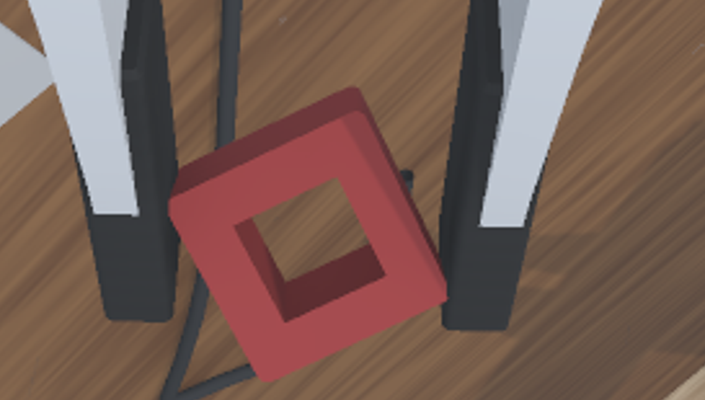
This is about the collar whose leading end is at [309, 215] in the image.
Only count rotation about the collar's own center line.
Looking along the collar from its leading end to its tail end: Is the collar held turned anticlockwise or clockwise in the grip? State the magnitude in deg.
Clockwise, 27.7 deg

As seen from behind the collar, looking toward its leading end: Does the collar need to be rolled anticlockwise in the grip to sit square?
No
